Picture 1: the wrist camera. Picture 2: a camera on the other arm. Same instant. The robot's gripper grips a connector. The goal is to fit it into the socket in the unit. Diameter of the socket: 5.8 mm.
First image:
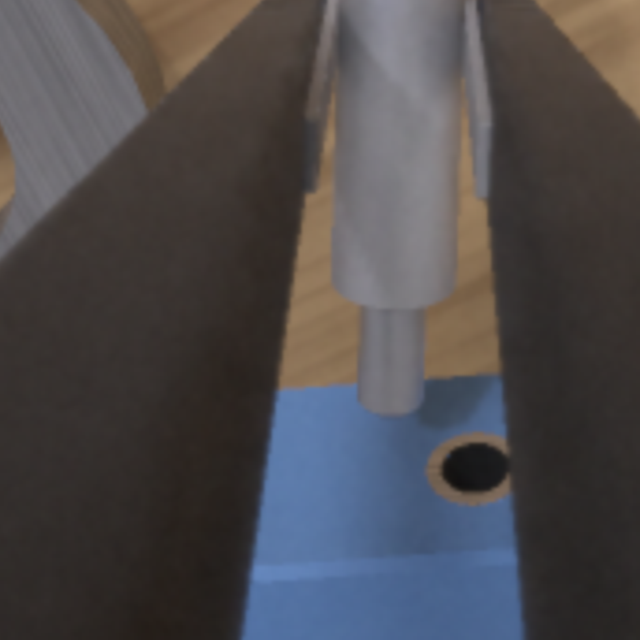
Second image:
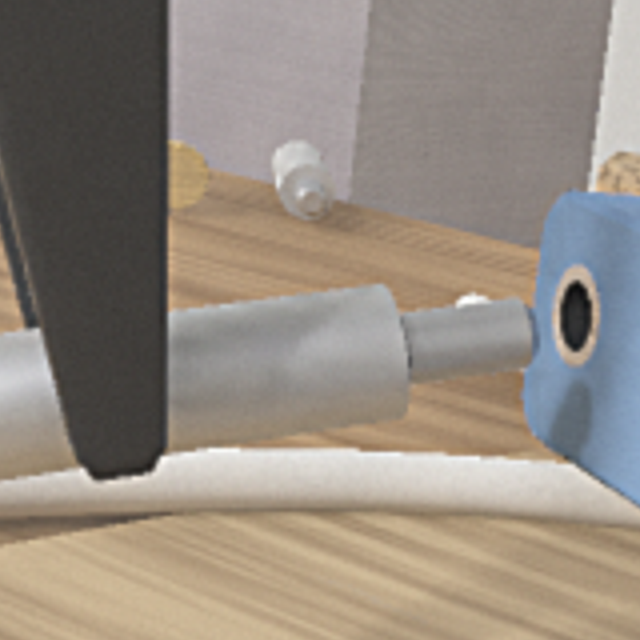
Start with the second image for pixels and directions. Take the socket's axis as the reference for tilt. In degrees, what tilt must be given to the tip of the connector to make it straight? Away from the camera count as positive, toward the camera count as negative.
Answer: +9°

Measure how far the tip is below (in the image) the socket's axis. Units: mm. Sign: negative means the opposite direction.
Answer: 1.3

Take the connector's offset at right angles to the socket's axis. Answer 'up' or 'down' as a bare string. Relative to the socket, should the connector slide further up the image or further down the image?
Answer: up

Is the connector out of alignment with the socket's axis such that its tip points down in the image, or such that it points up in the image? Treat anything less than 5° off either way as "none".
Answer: up

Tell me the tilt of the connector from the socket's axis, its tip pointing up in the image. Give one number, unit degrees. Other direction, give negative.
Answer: 10

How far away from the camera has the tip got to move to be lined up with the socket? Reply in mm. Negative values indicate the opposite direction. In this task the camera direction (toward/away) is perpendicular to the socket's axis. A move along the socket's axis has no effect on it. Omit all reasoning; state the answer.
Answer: 6.4

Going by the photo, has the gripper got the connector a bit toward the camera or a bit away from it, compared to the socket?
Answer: A bit toward the camera, 6.4 mm.
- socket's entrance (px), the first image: [475, 468]
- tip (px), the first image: [389, 406]
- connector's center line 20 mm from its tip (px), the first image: [396, 174]
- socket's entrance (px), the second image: [576, 316]
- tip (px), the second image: [531, 331]
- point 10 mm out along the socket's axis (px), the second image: [462, 312]
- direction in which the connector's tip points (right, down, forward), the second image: [0.90, -0.16, 0.41]
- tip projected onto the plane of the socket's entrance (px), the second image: [613, 334]
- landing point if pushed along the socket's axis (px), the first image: [398, 475]

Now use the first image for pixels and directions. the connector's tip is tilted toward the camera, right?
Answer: yes

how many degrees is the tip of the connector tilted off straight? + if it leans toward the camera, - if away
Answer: +11°
